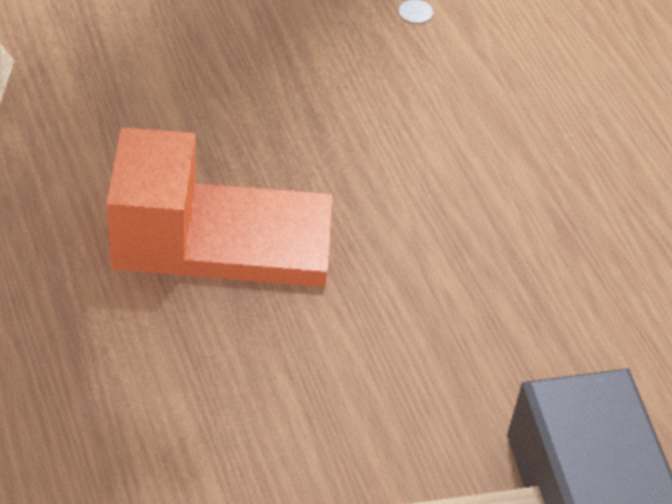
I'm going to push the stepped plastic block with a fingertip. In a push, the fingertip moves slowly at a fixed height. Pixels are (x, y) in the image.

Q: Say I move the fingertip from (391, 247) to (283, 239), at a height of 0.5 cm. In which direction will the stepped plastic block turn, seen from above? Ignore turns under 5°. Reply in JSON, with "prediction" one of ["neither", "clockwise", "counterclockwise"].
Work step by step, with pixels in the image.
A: In the image, it goes mostly left.
The center of mass is at (187, 212). Projected to the push's height, it's at (187, 230).
The push's line passes through the center of mass.
Pushing left, through the center of mass, slides it with almost no turn.
Answer: {"prediction": "neither"}
